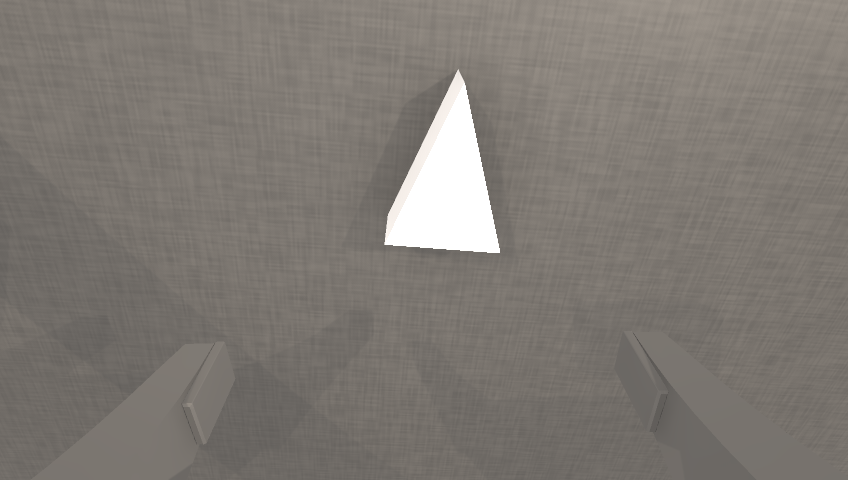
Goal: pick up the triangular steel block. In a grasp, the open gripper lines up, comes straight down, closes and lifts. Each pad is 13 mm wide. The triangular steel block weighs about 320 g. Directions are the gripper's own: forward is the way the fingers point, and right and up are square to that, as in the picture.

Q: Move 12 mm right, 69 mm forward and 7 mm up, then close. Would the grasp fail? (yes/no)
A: yes

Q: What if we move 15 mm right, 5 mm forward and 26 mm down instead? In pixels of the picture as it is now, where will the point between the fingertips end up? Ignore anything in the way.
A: (478, 409)

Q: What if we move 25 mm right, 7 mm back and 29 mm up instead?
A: (542, 268)

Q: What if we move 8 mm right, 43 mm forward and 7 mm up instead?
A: (447, 245)

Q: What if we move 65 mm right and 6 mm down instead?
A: (676, 365)

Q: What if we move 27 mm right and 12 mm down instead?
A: (526, 385)

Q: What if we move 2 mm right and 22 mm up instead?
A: (429, 281)

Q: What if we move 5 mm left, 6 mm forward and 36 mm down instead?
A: (410, 435)

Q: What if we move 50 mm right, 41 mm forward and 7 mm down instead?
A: (572, 281)
